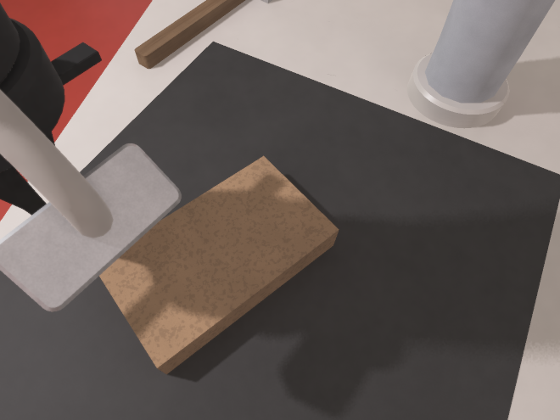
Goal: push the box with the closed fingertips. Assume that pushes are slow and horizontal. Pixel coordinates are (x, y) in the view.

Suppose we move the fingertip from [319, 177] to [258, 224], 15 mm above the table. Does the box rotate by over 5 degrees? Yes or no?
No
